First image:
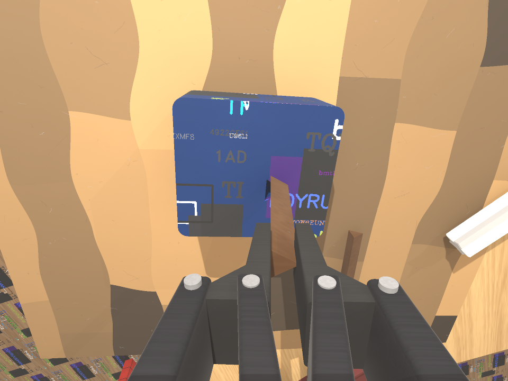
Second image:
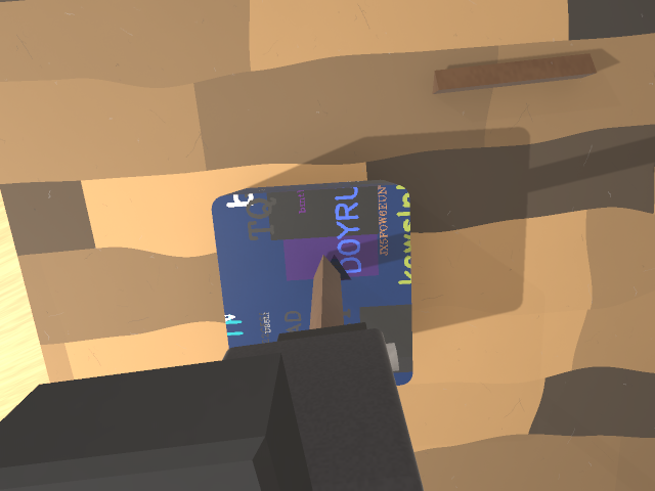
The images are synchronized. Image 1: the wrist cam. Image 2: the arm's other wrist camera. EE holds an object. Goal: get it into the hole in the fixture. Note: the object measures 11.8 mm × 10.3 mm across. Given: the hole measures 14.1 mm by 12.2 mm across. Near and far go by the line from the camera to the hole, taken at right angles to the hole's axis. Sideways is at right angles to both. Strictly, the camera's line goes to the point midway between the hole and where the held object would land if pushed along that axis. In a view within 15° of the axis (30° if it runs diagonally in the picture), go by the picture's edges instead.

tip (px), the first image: [276, 184]
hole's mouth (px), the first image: [272, 190]
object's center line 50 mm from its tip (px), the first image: [278, 227]
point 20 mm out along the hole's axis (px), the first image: [277, 205]
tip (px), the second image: [325, 268]
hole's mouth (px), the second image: [335, 272]
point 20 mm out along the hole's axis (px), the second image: [336, 286]
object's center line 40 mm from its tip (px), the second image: [325, 315]
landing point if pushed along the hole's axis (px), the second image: [325, 268]
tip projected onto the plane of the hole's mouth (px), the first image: [276, 184]

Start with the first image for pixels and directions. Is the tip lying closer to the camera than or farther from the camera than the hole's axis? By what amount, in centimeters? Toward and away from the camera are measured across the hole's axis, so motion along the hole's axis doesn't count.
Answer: closer, 0.29 cm

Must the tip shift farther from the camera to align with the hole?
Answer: yes

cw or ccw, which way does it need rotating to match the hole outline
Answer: cw

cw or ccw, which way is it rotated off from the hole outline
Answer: ccw

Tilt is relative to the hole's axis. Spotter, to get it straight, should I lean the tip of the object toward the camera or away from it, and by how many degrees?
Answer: Toward the camera, 3°

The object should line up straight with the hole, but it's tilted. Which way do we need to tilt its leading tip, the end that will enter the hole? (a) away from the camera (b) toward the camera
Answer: b

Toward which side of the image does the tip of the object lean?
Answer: Right

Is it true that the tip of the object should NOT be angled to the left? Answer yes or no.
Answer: no
